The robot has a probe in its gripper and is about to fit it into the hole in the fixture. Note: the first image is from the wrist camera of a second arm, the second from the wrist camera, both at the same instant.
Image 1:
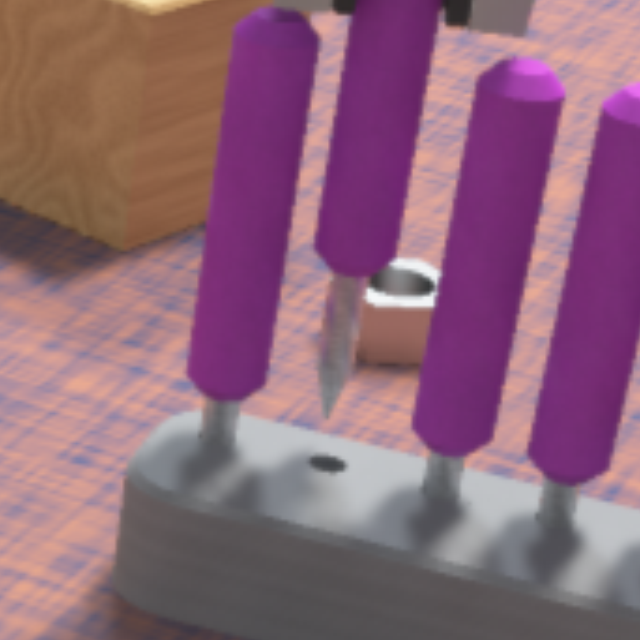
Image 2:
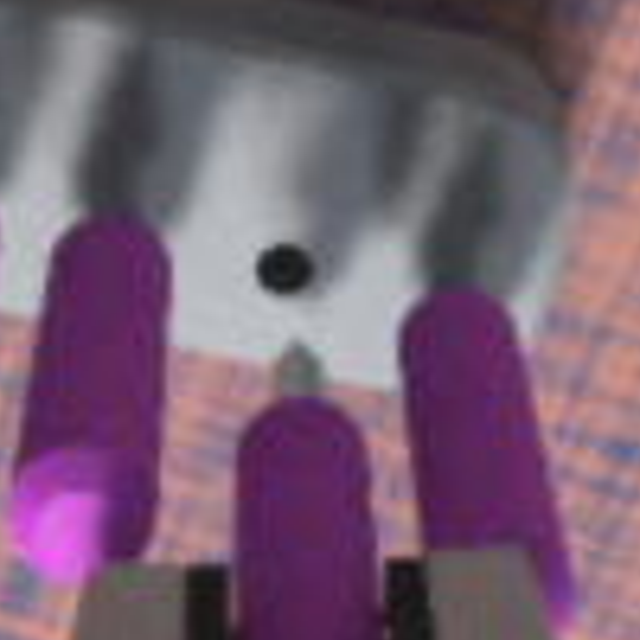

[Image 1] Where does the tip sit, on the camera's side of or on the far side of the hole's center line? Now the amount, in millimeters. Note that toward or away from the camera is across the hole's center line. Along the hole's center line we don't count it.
4.4 mm to the far side

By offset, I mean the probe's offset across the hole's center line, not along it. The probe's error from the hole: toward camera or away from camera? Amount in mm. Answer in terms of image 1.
Away from camera, 4.4 mm.

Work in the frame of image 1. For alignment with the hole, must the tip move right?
yes

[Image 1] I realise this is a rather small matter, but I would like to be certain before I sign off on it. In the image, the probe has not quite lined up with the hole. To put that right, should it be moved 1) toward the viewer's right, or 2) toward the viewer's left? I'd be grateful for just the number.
1
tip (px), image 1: [325, 417]
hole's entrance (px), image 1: [327, 463]
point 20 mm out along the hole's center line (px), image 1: [356, 297]
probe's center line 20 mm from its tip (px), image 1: [354, 250]
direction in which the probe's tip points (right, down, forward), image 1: [-0.09, 0.80, 0.59]
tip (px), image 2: [296, 341]
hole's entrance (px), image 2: [284, 270]
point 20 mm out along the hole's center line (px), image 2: [287, 378]
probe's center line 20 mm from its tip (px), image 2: [301, 457]
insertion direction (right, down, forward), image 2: [-0.05, -0.41, 0.91]
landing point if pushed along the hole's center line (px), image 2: [295, 323]
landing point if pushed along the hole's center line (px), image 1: [321, 446]

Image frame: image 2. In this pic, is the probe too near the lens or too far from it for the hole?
Too far

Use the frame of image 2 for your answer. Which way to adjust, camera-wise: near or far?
Near.
